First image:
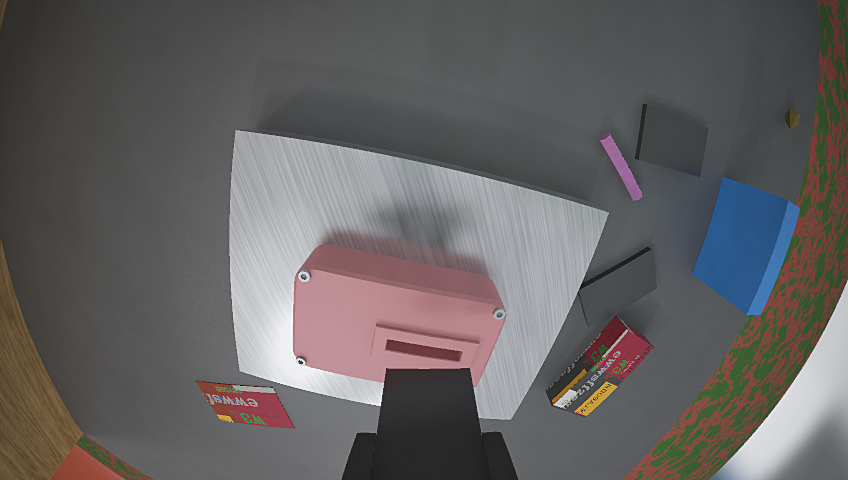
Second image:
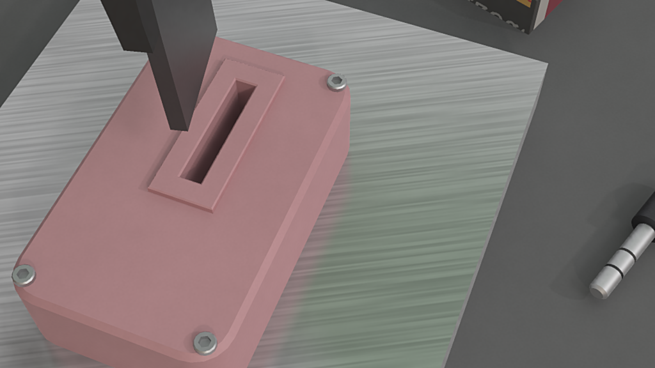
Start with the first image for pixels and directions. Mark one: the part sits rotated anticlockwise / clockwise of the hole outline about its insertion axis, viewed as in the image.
anticlockwise
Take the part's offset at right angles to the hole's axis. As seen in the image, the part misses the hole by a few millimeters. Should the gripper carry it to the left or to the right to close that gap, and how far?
To the left, 1 mm
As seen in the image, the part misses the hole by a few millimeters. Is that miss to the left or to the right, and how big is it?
To the right, 1 mm
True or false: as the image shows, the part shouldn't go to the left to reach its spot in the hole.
False
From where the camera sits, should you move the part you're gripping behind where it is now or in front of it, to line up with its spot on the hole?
Behind
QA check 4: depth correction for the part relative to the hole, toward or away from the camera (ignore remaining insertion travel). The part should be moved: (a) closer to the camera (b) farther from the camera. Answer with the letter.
b
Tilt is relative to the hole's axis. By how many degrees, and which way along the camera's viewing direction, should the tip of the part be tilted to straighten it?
2° toward the camera
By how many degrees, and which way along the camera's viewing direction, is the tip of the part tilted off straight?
2° away from the camera
